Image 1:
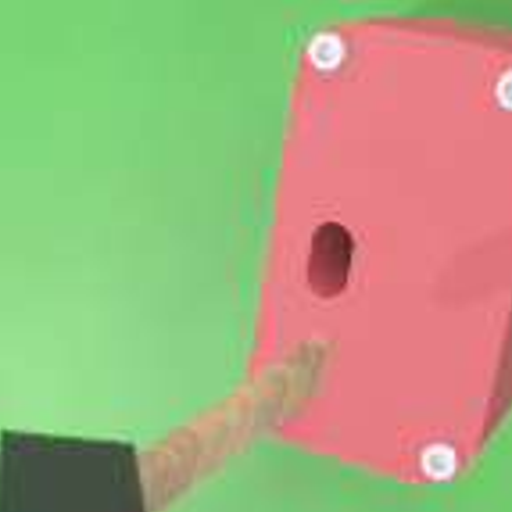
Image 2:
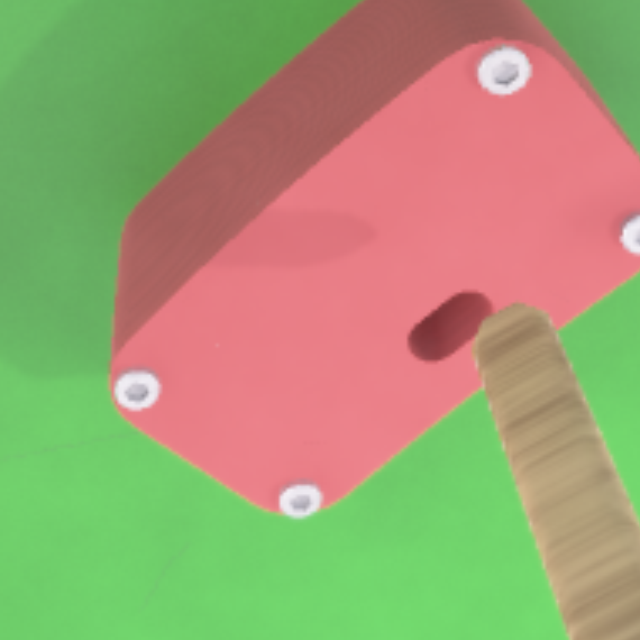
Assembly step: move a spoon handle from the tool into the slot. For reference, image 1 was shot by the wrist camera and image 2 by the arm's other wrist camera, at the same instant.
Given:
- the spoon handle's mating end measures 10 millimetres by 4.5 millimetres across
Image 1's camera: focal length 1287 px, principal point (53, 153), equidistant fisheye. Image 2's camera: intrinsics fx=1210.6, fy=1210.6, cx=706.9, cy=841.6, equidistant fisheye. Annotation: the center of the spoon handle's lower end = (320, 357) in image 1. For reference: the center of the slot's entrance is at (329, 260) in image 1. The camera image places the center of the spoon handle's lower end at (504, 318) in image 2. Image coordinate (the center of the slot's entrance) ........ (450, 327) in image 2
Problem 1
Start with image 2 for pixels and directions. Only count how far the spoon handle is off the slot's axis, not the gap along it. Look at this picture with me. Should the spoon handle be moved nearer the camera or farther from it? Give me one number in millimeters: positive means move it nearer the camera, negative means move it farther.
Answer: -10.3 mm
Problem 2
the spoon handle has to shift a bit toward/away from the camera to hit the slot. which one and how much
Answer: away, 10.3 mm
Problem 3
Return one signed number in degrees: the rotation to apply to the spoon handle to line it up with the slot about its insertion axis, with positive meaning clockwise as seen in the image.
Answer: -10.3
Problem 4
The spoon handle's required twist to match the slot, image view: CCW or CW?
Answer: CCW
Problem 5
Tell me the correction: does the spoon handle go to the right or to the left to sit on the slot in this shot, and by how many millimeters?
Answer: To the left, 6.7 millimeters
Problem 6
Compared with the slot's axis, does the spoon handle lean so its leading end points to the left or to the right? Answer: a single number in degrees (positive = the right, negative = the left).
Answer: -0.1
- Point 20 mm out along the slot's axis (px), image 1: (282, 287)
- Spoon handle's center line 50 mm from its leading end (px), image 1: (166, 471)
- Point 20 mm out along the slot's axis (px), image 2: (478, 414)
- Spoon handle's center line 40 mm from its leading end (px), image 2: (591, 543)
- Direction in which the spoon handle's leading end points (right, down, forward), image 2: [-0.32, -0.82, 0.48]
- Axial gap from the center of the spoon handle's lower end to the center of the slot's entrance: 17.1 mm
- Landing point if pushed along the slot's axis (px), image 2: (478, 249)
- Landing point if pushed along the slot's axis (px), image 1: (357, 329)
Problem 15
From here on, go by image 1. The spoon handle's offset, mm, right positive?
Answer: 5.5 mm
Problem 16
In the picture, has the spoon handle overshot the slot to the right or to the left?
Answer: It has overshot to the right.
